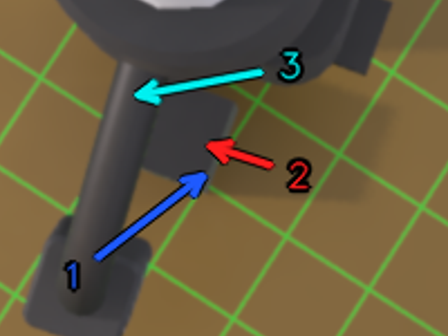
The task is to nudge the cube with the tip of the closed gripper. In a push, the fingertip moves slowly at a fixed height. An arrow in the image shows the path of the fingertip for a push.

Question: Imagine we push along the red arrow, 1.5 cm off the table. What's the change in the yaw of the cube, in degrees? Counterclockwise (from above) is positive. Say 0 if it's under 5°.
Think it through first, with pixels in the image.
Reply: The push goes from [270, 165] to [211, 146].
In the image, it goes mostly left.
The center of mass is at [177, 132].
The push's line passes through the center of mass.
Pushing left, through the center of mass, slides it with almost no turn.
Answer: 0
